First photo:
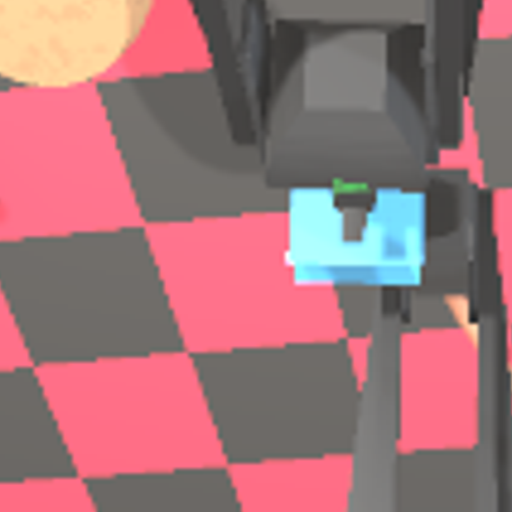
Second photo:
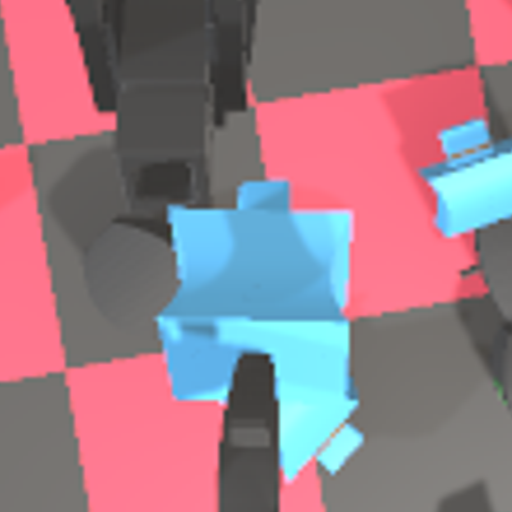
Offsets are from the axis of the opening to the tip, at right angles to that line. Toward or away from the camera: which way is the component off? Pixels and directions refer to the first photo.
Toward the camera
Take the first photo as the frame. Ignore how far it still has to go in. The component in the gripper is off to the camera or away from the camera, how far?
To the camera, 2.2 mm.
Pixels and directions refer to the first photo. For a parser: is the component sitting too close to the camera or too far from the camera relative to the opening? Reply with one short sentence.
It is too close to the camera.
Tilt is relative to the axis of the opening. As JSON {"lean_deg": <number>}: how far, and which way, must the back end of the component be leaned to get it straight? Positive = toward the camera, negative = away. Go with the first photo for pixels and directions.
{"lean_deg": -2}
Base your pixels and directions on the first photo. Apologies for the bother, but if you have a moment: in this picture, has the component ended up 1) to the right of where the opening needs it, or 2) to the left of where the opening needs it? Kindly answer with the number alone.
2
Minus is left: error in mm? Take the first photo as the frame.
-12.7 mm
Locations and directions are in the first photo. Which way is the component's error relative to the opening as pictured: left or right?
Left
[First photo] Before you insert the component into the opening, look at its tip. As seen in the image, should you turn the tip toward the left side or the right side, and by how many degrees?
The right side, 2 degrees
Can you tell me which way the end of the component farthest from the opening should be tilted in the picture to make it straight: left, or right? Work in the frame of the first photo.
Left
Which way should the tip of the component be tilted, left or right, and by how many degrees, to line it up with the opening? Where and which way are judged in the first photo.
Right, 2 degrees
